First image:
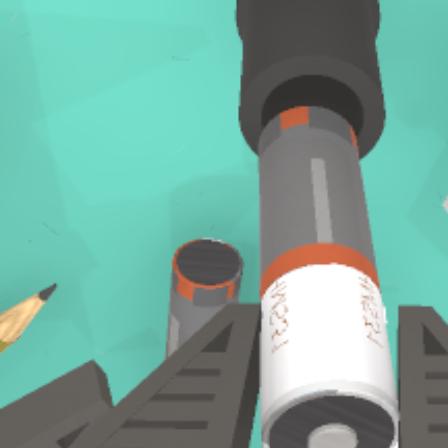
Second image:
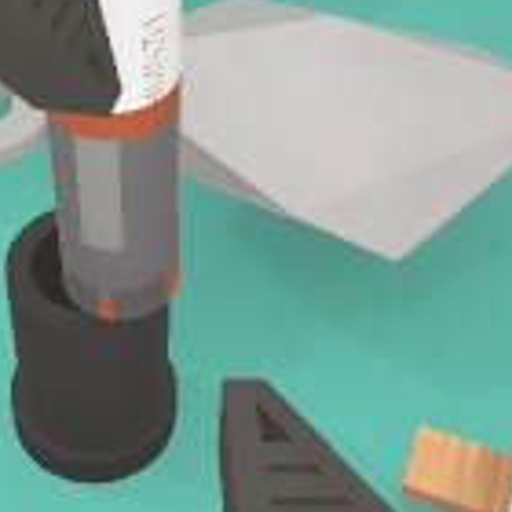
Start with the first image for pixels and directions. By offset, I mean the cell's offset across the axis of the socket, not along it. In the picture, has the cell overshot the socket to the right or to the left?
It has overshot to the left.
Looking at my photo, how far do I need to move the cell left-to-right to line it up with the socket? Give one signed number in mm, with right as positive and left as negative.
+1 mm
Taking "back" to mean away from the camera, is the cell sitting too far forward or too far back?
too far back
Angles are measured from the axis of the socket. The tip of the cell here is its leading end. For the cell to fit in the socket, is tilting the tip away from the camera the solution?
No
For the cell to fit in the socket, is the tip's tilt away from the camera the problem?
Yes
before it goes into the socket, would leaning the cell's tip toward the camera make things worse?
no
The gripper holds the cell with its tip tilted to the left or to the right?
The tip is tilted to the left.
